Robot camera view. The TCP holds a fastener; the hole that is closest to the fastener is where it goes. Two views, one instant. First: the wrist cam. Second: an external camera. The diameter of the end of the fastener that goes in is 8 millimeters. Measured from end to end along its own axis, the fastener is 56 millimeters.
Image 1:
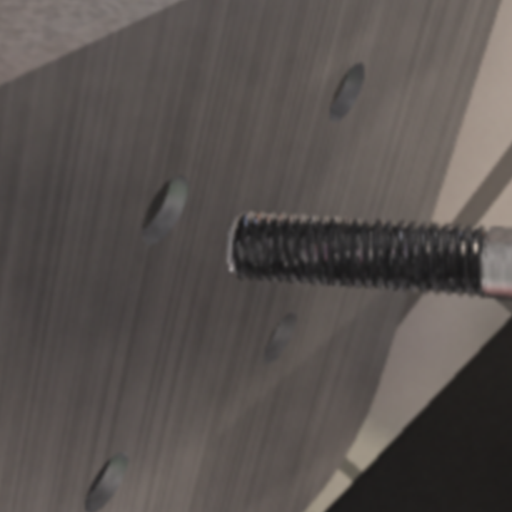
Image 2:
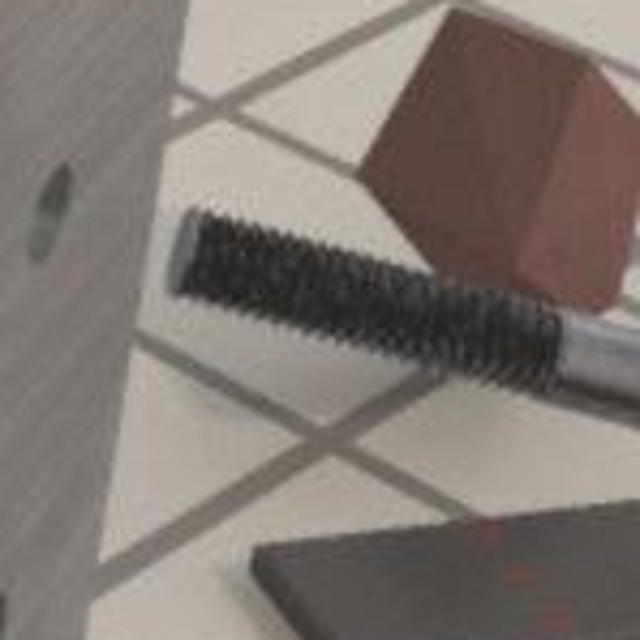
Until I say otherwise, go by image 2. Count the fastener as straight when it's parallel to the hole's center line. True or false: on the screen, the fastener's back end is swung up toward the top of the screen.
True
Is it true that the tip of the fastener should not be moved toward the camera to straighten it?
Yes
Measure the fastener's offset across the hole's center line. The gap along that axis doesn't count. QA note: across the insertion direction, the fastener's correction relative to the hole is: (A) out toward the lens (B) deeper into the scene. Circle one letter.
A
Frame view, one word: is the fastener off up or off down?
up
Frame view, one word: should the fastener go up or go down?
down
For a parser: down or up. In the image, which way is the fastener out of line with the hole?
up
